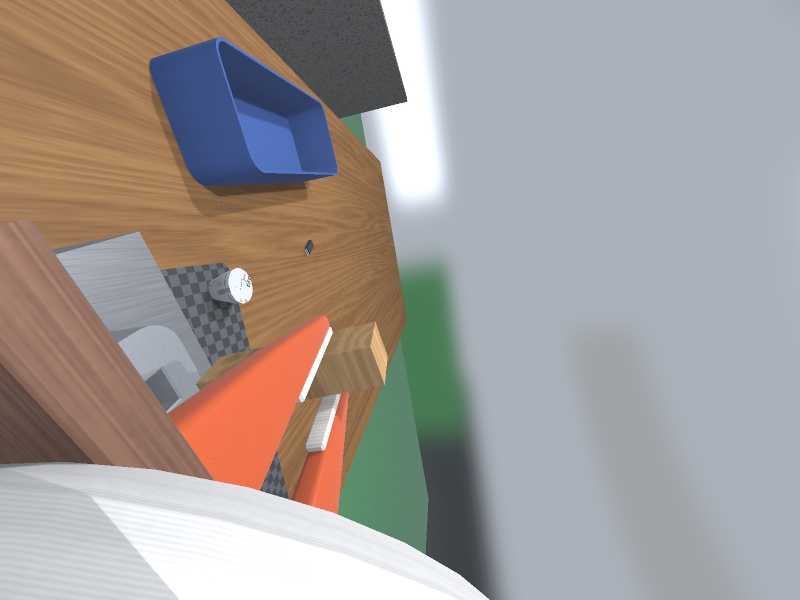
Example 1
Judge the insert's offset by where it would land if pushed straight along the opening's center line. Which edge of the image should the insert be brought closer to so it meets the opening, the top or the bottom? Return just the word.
bottom
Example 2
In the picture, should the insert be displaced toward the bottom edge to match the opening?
Yes
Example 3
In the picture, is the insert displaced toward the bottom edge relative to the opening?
No
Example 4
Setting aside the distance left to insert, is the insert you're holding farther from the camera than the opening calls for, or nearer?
Nearer
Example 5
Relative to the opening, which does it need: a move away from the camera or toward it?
away
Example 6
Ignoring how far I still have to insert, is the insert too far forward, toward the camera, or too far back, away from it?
It's too far forward.
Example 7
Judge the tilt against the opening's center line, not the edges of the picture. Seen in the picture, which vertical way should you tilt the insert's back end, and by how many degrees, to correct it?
Down, 5°
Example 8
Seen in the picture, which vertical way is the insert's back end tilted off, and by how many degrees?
Up, 5°
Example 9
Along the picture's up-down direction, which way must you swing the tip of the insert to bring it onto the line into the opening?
Upward
